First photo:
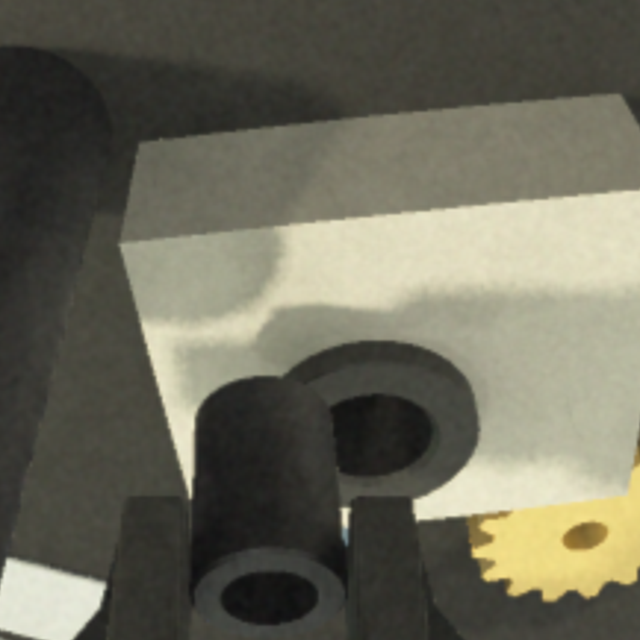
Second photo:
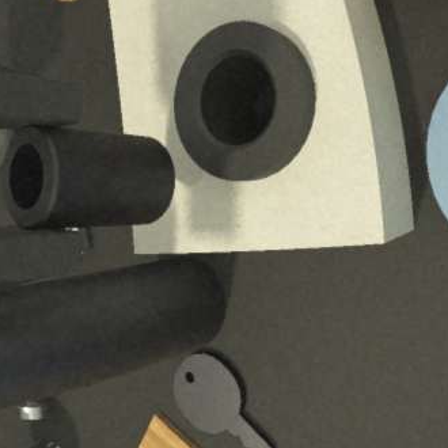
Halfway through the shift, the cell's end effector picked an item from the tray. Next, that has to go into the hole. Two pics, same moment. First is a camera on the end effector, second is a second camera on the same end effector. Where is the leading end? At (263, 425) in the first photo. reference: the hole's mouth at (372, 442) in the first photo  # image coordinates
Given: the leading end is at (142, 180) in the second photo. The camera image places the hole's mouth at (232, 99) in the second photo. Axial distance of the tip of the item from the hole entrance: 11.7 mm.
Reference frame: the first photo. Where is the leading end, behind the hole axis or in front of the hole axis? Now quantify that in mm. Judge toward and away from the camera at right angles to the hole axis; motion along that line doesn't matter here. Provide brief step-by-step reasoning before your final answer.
The first photo: leading end at (263, 425), hole at (372, 442)
The second photo: leading end at (142, 180), hole at (232, 99)
Let g be the gap along the axis, d the offset away from the first photo's camera, and s the offset to the right in the first photo
s ≈ -16.1 mm
In the first photo it looks -3.9 mm out along the axis: 0.74 g + 0.67 d + 0.04 s = -3.9
In the second photo it looks 15.6 mm out along the axis: 0.57 g - 0.77 d + 0.28 s = 15.6
Solving: g = 11.5 mm, d = -17.6 mm
=> in front, 17.6 mm
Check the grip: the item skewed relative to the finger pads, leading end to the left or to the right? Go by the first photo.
left
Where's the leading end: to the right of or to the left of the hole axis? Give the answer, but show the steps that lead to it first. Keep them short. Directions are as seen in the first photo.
Leading end at (263, 425), hole at (372, 442)
Gap along the axis ≈ 11.7 mm
Pushed straight in, it lands at (263, 368)
Its miss has a component of 104.8 px to the left
Scale that way ≈ 6.5 px/mm
Offset = 104.8 / 6.5 = 16.1 mm
=> left
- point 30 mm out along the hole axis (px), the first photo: (386, 597)
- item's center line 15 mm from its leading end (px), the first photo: (266, 507)
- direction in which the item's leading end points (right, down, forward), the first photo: [-0.03, -0.61, 0.79]
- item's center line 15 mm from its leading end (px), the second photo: (88, 178)
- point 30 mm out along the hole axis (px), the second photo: (133, 79)
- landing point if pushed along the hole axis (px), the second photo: (176, 180)
